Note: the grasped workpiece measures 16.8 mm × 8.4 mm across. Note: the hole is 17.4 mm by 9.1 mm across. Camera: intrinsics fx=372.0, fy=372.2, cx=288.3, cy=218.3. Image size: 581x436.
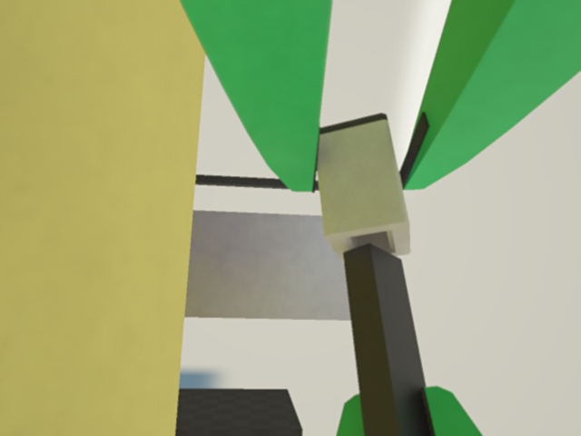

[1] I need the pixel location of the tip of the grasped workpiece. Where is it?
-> [372, 254]

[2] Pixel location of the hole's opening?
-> [371, 245]

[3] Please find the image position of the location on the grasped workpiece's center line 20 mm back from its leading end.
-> [384, 329]

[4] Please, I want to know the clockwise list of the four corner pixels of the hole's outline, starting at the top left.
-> [349, 238], [386, 232], [390, 252], [358, 257]

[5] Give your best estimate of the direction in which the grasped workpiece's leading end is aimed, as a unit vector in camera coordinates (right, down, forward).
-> [-0.04, -0.89, 0.46]

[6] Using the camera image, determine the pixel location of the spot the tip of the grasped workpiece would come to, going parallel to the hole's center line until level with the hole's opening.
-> [372, 251]

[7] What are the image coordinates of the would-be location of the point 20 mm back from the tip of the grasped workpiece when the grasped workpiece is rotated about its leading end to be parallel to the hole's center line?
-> [385, 330]

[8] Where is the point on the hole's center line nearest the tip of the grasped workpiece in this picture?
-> [371, 249]

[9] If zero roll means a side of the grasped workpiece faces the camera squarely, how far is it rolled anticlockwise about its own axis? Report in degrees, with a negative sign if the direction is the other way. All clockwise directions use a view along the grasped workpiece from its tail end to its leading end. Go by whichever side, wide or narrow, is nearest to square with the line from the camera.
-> 28

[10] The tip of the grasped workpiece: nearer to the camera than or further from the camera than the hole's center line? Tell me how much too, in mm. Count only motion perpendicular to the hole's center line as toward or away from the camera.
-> 5.5 mm further

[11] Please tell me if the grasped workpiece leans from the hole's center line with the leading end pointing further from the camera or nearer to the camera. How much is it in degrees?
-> 5° further

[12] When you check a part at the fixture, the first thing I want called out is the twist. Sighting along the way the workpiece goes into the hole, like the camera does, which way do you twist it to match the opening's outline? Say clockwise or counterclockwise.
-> clockwise

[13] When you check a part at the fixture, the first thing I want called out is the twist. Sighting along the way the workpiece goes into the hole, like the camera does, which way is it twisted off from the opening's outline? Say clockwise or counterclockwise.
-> counterclockwise

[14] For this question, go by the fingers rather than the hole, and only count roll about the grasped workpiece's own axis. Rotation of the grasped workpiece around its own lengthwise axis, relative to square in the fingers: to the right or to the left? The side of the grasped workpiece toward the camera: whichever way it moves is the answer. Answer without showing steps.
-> Left
